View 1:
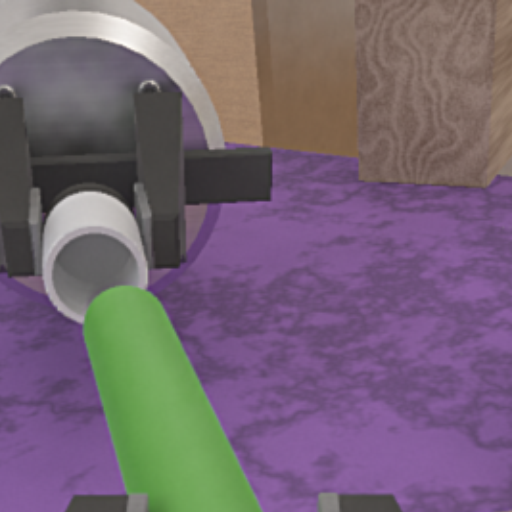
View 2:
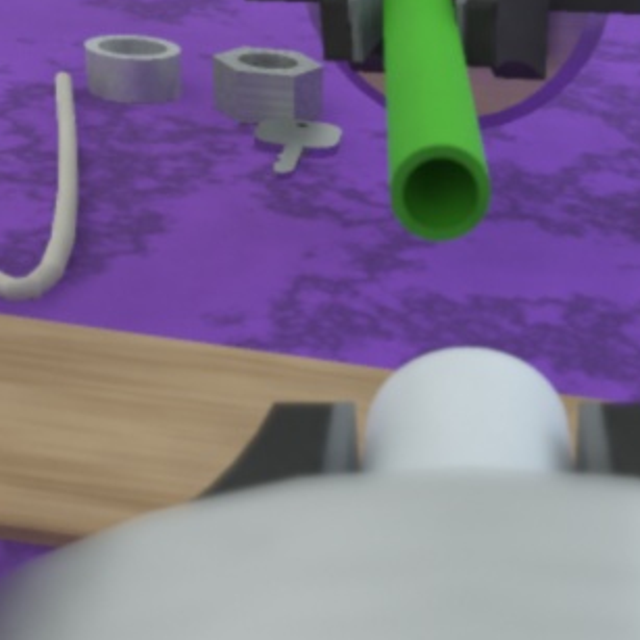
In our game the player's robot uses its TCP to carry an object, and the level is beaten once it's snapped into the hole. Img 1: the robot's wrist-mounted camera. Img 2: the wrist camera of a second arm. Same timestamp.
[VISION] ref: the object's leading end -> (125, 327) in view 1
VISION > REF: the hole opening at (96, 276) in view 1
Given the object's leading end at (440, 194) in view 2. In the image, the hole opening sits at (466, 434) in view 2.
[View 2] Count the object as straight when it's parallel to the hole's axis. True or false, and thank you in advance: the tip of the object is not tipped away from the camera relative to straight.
False
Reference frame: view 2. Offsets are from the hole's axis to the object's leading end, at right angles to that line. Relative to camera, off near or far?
Near
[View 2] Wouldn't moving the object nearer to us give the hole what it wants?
No
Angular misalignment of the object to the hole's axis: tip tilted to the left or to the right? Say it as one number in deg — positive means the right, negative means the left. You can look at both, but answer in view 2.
4
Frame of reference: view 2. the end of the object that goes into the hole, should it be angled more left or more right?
left
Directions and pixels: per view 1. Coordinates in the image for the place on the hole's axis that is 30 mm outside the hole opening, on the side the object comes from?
(102, 336)
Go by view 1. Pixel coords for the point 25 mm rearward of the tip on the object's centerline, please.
(148, 388)
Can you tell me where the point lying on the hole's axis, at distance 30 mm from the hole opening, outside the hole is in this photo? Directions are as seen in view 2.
(466, 306)
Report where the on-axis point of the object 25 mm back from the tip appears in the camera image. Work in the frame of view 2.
(432, 126)
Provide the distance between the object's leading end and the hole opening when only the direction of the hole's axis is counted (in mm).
46.6
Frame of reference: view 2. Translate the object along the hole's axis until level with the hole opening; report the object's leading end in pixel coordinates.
(431, 365)
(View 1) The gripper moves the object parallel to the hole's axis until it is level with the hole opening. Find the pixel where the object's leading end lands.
(110, 234)
